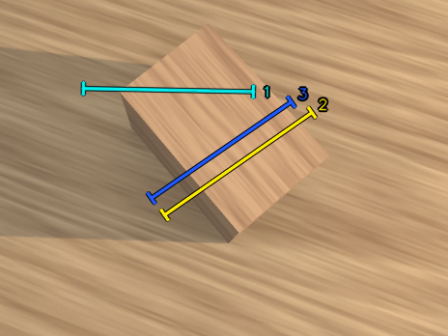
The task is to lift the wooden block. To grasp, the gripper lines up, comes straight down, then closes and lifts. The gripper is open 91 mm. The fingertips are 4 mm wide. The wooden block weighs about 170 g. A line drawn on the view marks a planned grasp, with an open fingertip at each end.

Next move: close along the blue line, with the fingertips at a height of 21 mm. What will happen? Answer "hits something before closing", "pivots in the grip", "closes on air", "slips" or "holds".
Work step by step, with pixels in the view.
Open fingertips: (151, 198) and (291, 101)
Way in: clear.
The fingers overlap it by 43 mm from their tips.
Width at the pads: 53 mm
Once gripped, the pads press on it about 5° from head-on.
Weight: about 170 g
Center of mass: (218, 140), 3 mm horizontally from the middle of where it's gripped
The pads can hold that.
Answer: holds
